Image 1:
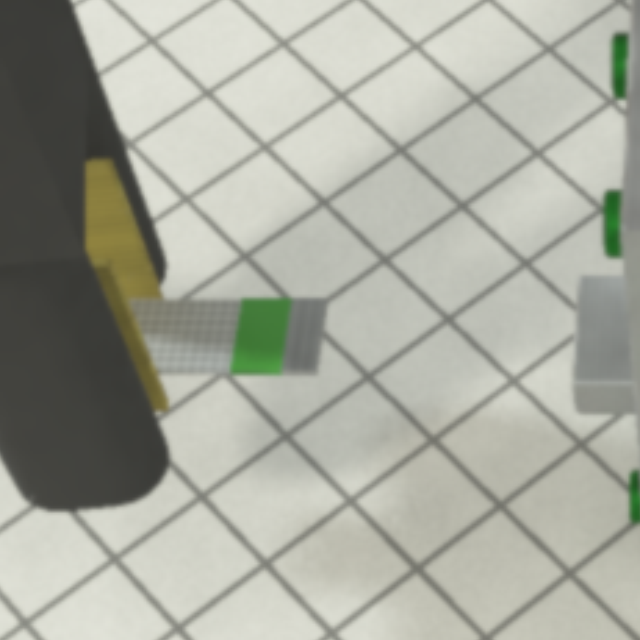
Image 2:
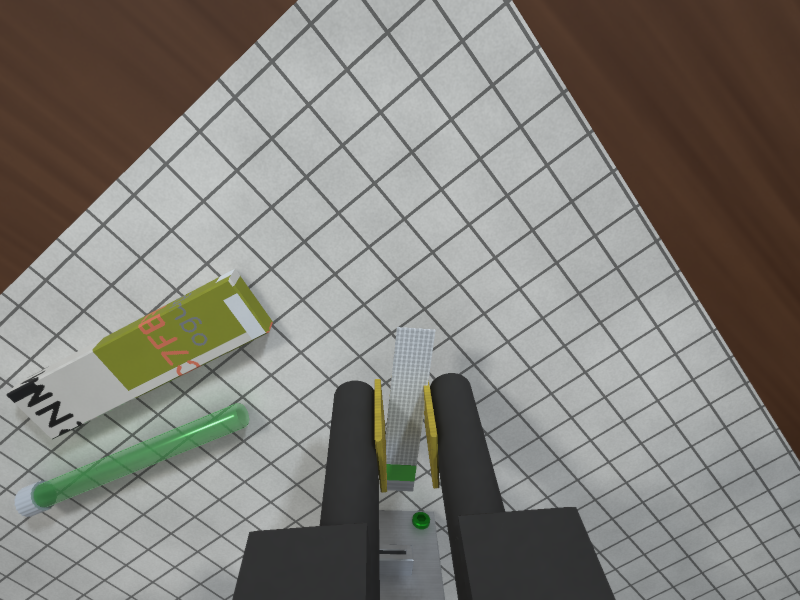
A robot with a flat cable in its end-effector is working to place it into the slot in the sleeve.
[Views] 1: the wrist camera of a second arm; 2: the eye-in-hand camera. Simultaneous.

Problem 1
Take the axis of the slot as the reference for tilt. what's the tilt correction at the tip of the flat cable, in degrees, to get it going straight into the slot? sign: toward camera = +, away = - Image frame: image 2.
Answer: -1.6°
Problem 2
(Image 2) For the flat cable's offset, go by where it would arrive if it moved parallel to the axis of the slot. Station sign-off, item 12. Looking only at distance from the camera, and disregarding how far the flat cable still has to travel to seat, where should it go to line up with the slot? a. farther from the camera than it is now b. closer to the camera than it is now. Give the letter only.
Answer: a
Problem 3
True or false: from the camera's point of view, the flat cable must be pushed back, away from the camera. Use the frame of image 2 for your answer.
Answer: True
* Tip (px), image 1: [322, 336]
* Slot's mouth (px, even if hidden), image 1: [576, 344]
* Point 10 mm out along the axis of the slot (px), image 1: [490, 343]
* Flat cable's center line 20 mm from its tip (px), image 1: [152, 335]
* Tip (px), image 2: [396, 489]
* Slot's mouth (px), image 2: [390, 551]
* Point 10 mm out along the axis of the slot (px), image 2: [392, 530]
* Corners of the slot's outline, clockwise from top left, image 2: [374, 549], [406, 550], [406, 553], [374, 553]
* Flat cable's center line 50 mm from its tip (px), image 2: [413, 347]
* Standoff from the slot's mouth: 2.93 cm
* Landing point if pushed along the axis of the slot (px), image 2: [389, 555]
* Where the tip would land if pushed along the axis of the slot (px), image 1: [575, 337]
